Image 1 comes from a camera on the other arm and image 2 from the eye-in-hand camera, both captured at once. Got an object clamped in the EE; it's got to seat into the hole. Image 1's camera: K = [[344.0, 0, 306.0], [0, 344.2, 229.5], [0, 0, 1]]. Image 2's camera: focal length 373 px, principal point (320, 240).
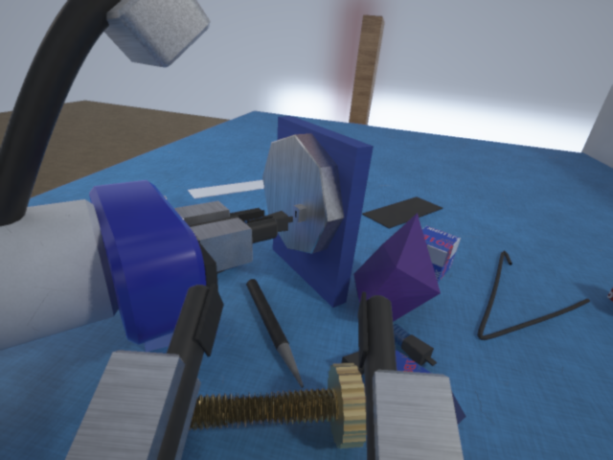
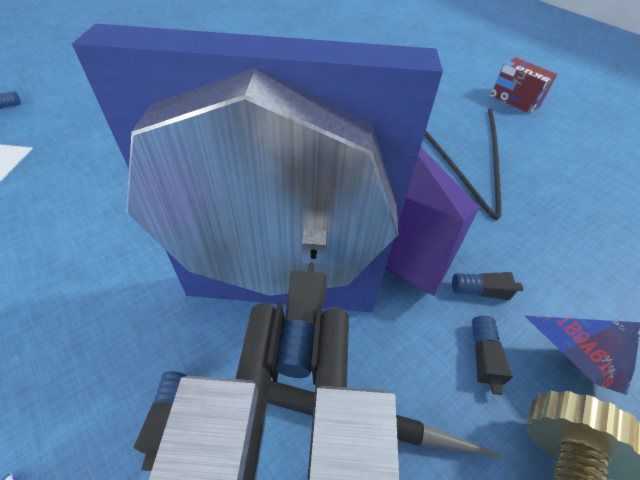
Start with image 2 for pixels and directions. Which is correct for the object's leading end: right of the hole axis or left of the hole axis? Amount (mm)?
left, 0.1 mm
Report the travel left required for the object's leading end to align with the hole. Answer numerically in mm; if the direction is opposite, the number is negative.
-0.1
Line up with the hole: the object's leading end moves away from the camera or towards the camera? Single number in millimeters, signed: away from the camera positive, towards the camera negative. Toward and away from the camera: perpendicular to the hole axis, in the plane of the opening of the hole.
-3.6
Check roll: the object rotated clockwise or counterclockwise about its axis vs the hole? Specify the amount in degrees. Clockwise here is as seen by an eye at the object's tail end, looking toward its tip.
Can't tell exactly from this view: somewhere between 4° clockwise and 25° counterclockwise. I'd look again from closer, or from another side.
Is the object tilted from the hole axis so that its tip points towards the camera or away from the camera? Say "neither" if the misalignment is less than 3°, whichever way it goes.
neither
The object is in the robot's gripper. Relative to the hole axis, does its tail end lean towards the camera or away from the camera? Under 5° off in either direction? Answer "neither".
neither
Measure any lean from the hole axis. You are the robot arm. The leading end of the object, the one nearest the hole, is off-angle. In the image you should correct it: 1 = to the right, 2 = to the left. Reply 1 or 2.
2
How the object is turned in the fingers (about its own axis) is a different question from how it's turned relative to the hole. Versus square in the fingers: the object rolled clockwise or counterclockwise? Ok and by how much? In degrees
Can't tell exactly from this view: somewhere between 5° clockwise and 24° counterclockwise. A closer look or another angle would help.
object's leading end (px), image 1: (292, 218)
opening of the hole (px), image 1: (295, 214)
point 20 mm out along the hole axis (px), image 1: (271, 219)
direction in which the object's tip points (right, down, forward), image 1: [0.86, -0.20, 0.47]
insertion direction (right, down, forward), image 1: [0.83, -0.20, 0.52]
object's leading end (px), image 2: (311, 266)
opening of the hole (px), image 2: (313, 254)
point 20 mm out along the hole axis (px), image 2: (307, 307)
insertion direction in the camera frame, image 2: [0.08, -0.76, 0.64]
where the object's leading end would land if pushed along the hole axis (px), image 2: (312, 260)
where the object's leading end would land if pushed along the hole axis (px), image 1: (295, 218)
